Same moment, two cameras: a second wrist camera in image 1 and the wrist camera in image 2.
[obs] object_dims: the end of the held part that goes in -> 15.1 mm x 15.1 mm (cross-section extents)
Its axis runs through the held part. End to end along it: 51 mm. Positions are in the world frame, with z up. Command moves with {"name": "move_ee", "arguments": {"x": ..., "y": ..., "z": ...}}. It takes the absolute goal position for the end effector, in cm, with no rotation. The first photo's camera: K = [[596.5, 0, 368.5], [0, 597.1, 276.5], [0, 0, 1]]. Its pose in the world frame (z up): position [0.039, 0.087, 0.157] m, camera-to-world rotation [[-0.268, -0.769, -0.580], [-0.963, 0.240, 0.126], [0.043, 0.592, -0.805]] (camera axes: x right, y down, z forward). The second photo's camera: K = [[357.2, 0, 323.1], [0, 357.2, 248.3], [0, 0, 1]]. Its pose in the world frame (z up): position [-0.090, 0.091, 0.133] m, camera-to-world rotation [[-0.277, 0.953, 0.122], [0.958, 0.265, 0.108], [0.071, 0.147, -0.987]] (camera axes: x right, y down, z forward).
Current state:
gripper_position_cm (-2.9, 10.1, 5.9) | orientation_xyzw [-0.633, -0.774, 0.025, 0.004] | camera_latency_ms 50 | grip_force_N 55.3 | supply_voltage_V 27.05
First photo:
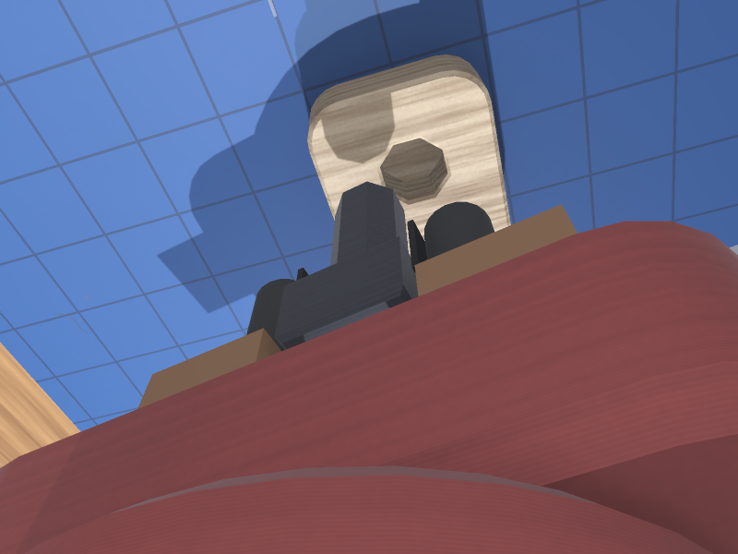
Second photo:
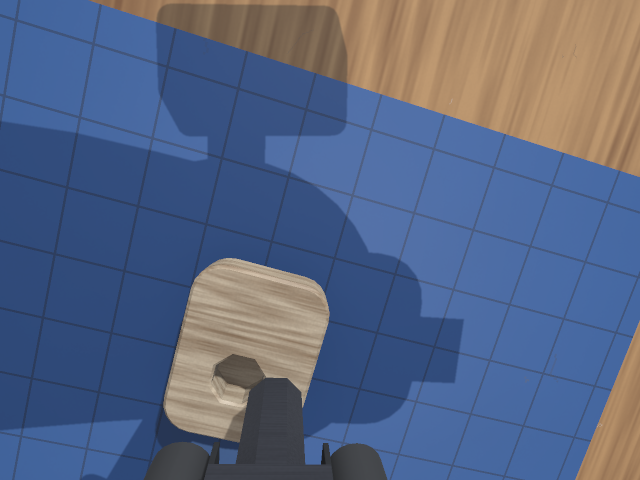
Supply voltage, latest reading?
27.05 V
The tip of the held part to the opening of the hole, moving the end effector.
{"name": "move_ee", "arguments": {"x": -2.7, "y": 8.9, "z": 4.9}}
